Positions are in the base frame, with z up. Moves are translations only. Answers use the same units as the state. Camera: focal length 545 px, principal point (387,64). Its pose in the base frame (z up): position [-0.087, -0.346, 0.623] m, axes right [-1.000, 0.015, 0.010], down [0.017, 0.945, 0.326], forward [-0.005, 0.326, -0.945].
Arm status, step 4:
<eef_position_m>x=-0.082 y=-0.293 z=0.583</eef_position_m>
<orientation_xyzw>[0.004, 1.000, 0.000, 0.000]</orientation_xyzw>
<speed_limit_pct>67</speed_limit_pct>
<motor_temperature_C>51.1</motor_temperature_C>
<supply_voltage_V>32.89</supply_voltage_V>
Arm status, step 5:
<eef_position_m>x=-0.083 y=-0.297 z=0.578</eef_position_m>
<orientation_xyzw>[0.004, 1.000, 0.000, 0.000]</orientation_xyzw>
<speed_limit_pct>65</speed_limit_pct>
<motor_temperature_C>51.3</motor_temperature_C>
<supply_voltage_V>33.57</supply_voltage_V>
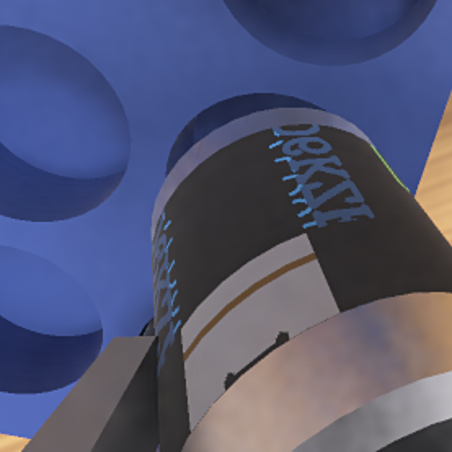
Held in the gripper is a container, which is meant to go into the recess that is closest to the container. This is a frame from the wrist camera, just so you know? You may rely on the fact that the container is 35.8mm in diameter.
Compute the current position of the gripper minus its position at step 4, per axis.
x=-0.001 y=-0.004 z=-0.005
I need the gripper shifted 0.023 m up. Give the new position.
x=-0.083 y=-0.297 z=0.601
